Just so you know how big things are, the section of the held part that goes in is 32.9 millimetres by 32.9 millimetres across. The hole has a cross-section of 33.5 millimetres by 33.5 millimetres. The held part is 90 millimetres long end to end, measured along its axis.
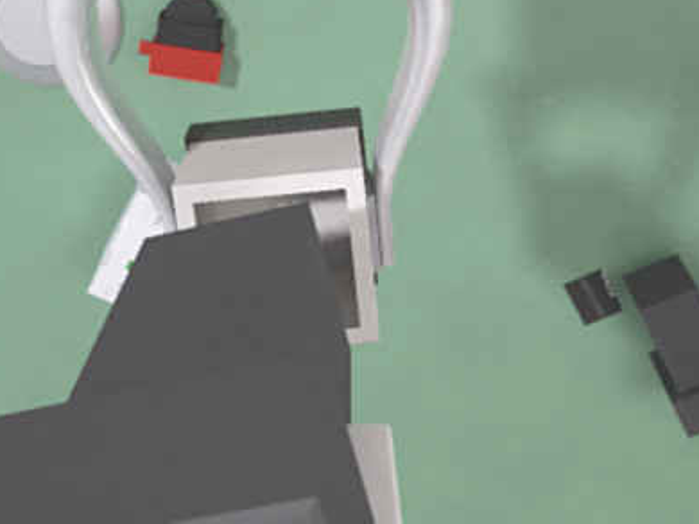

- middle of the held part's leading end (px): (249,294)
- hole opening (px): (277,266)
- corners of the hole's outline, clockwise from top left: (192,202), (346,187), (360,327), (212,341)
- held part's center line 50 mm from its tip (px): (213,464)
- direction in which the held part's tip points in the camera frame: [0.05, -0.30, 0.95]
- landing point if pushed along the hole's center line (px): (256,246)
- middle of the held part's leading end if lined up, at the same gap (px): (273,315)
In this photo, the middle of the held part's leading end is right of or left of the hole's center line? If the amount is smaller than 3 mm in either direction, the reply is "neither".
left
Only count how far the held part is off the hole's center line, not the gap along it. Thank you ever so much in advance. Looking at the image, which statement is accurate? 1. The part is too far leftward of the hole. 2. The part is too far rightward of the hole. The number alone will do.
1
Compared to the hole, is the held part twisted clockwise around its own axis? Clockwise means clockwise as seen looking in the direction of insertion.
no
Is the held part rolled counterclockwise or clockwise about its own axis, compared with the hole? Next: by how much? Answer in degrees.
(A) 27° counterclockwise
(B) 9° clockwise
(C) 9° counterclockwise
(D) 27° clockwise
C
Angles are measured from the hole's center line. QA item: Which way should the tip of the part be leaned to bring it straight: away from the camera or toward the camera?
The tip should be leaned 3° away from the camera.
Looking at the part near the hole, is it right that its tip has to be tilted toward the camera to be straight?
No
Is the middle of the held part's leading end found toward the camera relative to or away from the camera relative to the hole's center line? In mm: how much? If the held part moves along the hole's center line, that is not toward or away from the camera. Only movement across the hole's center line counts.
toward, 4.0 mm
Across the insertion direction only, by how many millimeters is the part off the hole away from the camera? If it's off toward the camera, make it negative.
-4.0 mm
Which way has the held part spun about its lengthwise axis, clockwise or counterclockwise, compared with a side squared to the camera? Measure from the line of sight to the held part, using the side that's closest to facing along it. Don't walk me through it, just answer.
counterclockwise
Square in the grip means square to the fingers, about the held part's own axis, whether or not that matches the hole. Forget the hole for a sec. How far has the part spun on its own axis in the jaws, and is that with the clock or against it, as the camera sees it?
15 degrees against the clock
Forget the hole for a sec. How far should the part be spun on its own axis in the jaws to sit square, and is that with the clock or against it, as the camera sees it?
15 degrees with the clock
